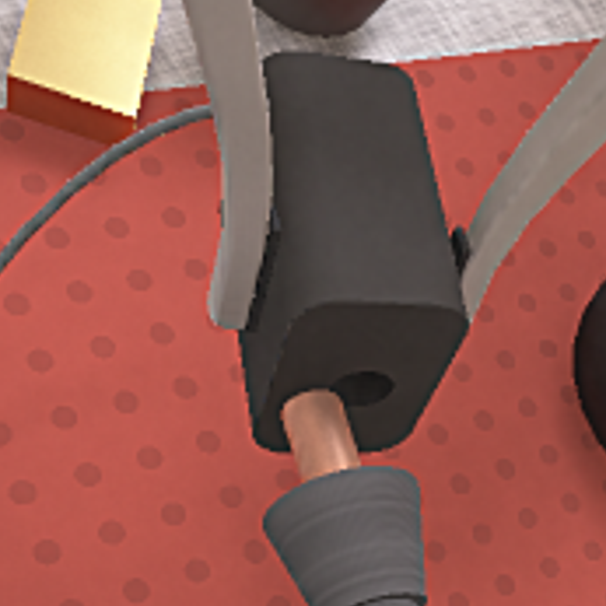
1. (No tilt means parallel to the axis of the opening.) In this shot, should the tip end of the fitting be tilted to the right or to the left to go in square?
It should be tilted to the right.
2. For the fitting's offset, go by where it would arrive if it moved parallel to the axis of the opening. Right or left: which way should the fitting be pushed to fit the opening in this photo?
It should be pushed to the right.
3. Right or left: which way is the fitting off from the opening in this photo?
It's off to the left.
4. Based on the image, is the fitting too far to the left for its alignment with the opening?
Yes
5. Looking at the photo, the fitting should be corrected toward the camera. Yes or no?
No
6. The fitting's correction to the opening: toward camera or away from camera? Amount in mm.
Away from camera, 5.9 mm.
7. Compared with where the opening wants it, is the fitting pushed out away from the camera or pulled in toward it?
Pulled in
